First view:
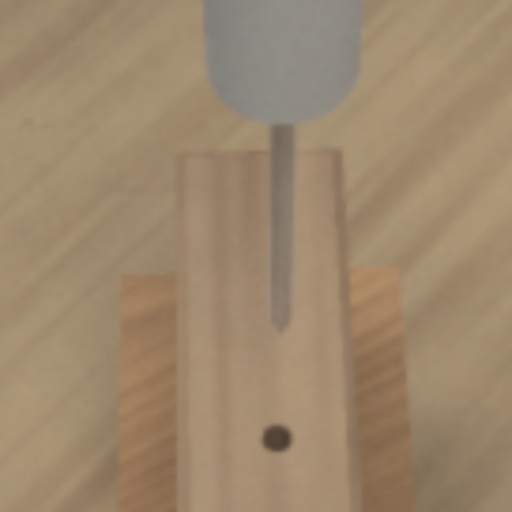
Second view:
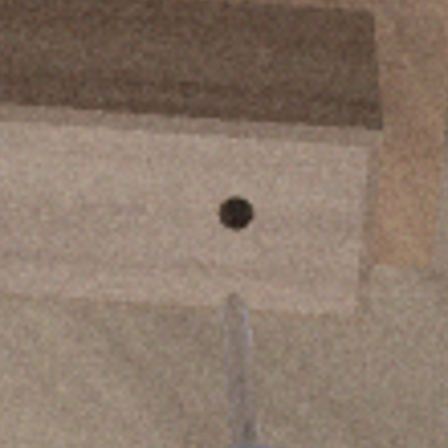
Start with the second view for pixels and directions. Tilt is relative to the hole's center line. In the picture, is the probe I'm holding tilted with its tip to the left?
Yes
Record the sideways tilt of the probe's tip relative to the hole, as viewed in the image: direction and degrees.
Left, 2°
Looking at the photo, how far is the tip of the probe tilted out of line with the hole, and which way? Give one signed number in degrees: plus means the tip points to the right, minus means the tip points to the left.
-2°
